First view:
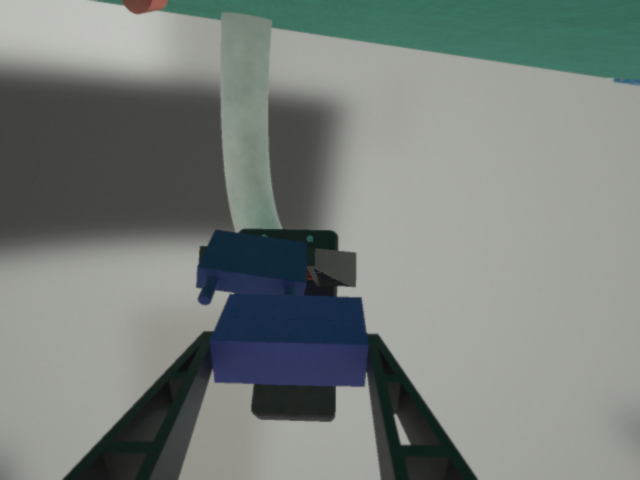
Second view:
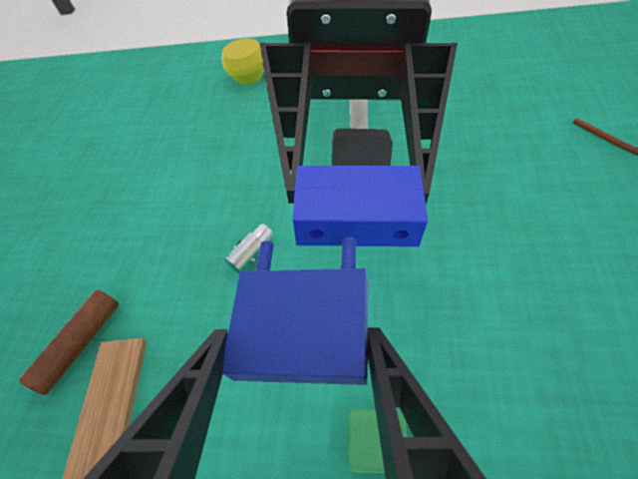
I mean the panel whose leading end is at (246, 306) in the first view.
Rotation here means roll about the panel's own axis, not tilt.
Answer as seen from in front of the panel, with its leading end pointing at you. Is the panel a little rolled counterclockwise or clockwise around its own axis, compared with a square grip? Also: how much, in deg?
clockwise, 10.3°
